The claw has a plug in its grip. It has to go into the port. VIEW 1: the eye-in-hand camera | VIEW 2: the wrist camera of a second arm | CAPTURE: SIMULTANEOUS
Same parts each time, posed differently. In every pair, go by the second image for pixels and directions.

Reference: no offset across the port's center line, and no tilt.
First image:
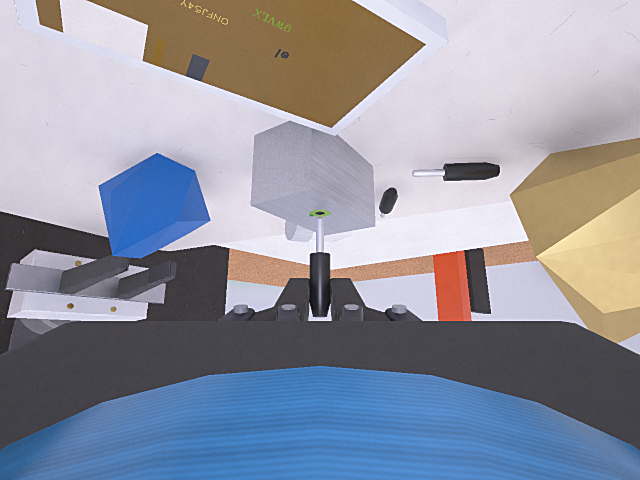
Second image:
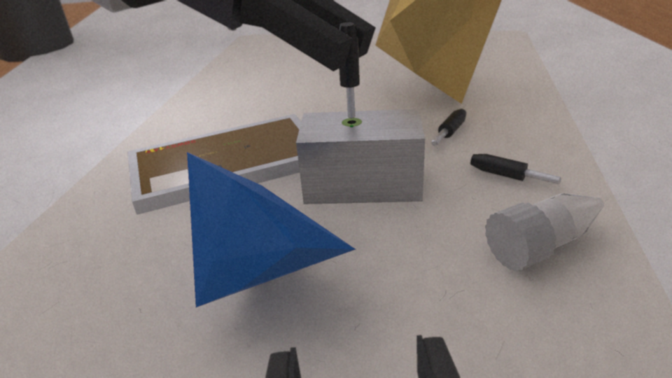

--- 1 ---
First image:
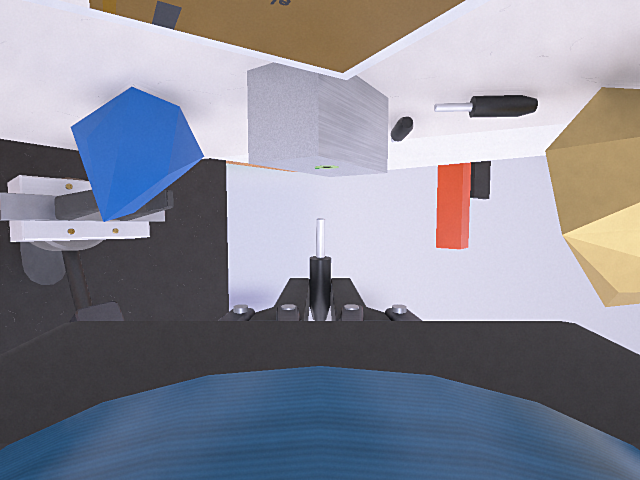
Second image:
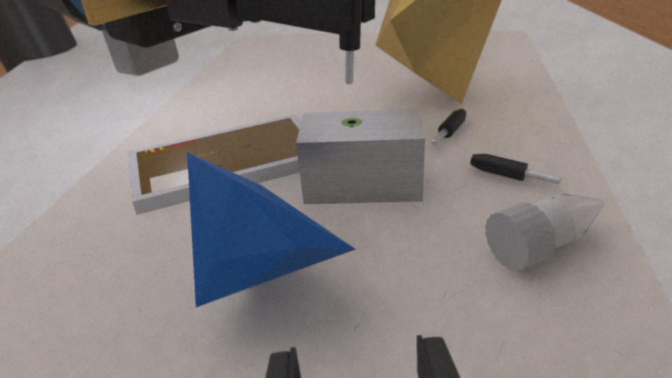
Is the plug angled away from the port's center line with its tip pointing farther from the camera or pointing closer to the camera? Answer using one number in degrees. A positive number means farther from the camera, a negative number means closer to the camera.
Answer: 3
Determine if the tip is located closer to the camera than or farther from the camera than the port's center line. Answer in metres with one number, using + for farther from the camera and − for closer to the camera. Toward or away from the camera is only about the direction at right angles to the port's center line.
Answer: -0.0030
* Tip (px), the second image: [349, 83]

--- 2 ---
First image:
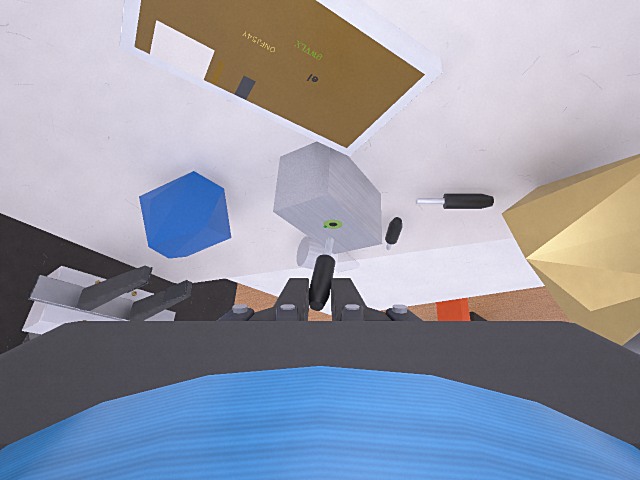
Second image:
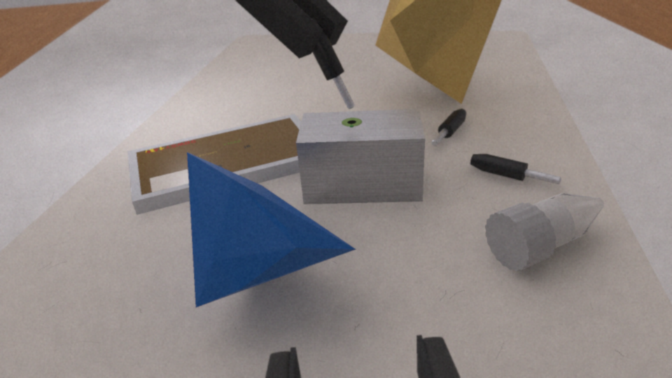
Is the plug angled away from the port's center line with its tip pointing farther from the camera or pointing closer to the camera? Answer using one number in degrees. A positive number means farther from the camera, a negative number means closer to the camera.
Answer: -10
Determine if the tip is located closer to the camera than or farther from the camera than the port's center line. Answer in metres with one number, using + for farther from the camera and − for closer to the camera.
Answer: -0.0016
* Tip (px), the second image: [351, 107]

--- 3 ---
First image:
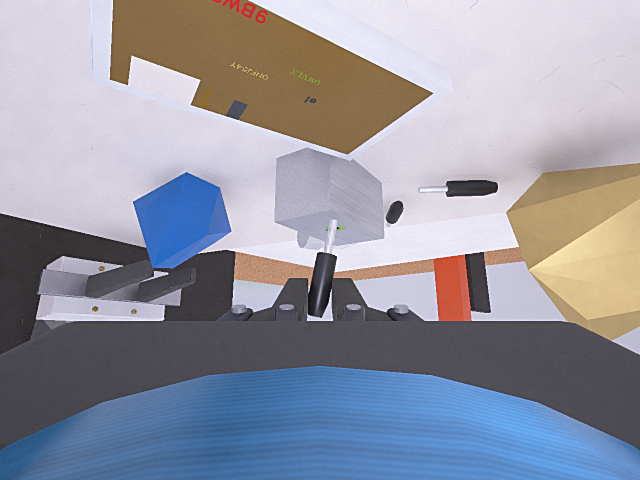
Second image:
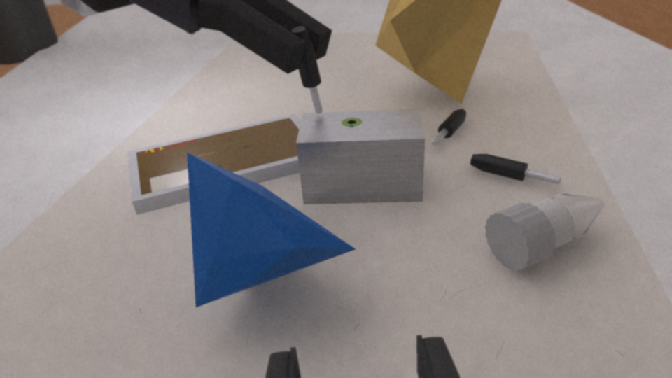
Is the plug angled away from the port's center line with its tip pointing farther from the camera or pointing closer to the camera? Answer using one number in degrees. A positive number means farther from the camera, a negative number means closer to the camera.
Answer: 9
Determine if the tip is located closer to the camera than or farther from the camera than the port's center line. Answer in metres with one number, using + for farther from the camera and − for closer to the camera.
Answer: 0.0111
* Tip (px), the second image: [319, 112]

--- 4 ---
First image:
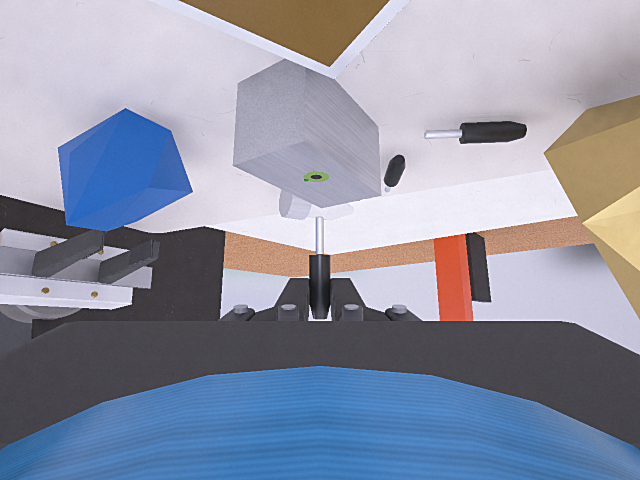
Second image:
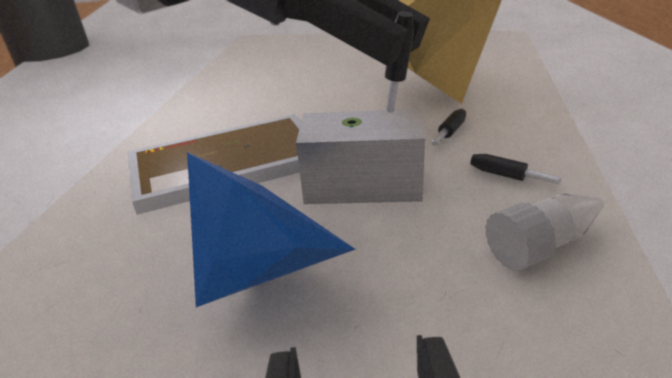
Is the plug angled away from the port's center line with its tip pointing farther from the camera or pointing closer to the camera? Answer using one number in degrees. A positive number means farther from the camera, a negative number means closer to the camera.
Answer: 5
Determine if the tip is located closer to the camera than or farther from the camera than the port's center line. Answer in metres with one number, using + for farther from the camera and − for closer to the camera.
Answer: -0.0112
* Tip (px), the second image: [389, 111]

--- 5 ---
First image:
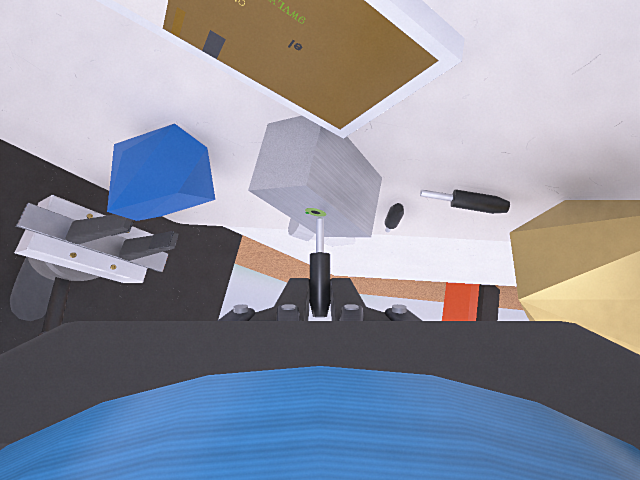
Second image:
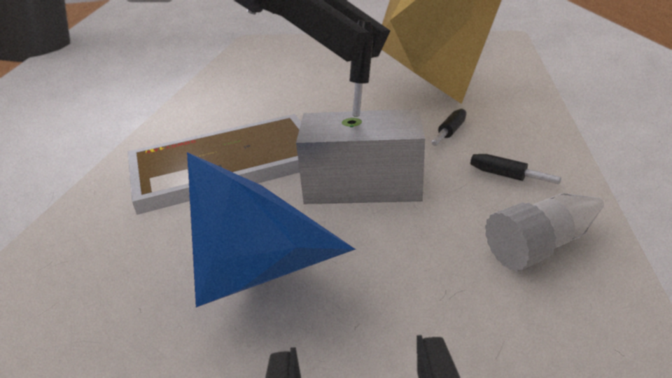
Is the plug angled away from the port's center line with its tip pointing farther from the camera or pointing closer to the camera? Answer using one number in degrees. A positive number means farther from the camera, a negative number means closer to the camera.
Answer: -10
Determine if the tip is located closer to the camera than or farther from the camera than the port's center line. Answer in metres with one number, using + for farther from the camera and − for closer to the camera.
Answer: 0.0017
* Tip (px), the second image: [355, 116]
